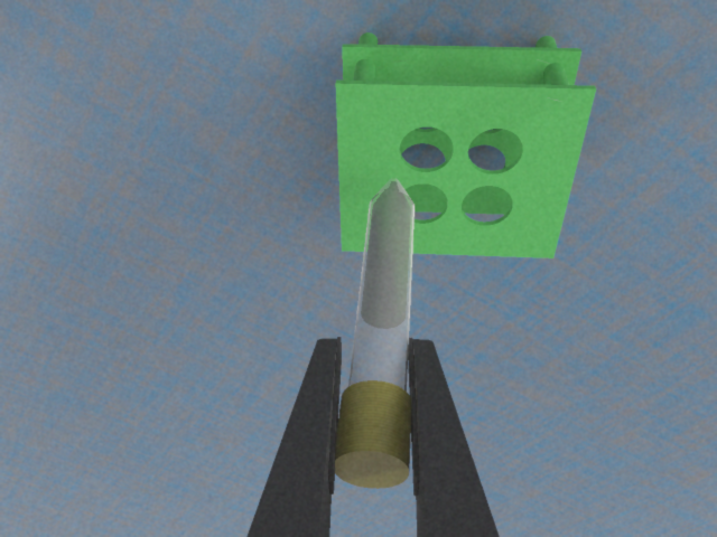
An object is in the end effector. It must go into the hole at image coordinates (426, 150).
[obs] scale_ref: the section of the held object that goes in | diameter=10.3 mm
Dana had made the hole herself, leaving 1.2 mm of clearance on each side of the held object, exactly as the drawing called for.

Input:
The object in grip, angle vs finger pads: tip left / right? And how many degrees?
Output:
4° right
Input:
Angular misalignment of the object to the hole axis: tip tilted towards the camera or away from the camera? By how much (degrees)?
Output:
2° towards
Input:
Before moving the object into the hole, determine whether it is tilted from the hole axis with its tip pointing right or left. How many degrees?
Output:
1° right
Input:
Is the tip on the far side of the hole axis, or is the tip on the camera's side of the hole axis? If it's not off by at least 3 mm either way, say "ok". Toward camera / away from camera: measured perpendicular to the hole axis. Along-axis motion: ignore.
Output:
far side
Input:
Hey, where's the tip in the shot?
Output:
[393, 182]
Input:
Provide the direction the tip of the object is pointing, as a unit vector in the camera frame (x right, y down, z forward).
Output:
[0.09, -0.72, 0.69]
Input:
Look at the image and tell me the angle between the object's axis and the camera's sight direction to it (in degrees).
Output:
39
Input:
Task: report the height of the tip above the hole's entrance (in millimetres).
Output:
6.1
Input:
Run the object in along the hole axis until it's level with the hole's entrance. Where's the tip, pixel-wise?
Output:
[394, 167]
